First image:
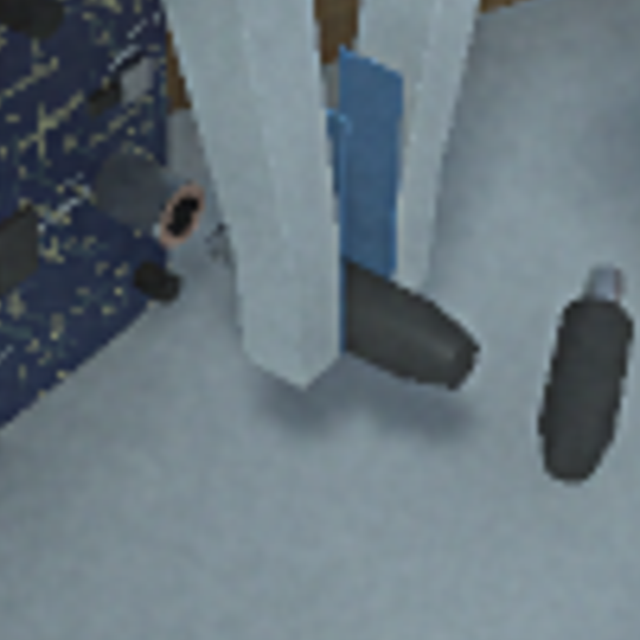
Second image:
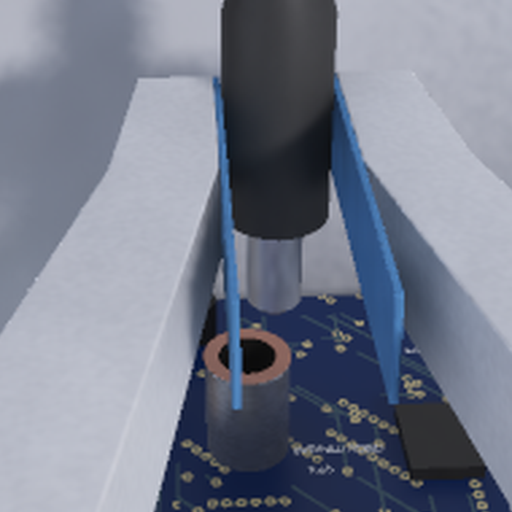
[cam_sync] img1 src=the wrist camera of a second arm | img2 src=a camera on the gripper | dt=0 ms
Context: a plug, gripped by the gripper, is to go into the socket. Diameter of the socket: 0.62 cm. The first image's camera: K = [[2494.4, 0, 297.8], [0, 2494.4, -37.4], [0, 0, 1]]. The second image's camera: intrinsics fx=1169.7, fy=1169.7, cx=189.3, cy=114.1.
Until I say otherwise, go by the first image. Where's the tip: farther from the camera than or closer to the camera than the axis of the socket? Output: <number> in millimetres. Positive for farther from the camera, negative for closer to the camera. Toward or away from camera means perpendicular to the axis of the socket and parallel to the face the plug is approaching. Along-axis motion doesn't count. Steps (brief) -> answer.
The first image: tip at [217, 238], socket at [182, 215]
The second image: tip at [273, 302], socket at [247, 355]
Let g be the gap along the axis, d the offset away from the first image's camera, and s the offset downward in the first image
s ≈ 0.6 mm
In the first image it looks 5.4 mm out along the axis: 0.86 g + 0.51 d = 5.4
In the second image it looks 2.7 mm across the axis (right is positive): -0.72 d + 0.69 s = 2.7
Solving: g = 8.2 mm, d = -3.2 mm
So: -3.2

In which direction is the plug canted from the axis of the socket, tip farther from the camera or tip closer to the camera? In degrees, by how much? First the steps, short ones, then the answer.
If it were straight, the plug would be seen about 60° from end-on
It's seen about 59° from end-on
Its rear end leans 60 - 59 = 1° closer to the camera, so its tip points farther from the camera
So: Farther, 1°
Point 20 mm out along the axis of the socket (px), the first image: [301, 276]
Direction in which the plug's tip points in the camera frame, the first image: [-0.78, -0.33, 0.53]
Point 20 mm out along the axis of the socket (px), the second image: [245, 193]
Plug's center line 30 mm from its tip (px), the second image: [278, 32]
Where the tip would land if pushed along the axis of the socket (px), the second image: [273, 366]
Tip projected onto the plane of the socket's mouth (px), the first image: [169, 213]

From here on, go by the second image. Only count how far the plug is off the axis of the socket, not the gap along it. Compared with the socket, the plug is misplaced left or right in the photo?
Right

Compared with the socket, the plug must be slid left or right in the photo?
Left

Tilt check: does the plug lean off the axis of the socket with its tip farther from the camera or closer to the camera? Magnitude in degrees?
Farther, 1°
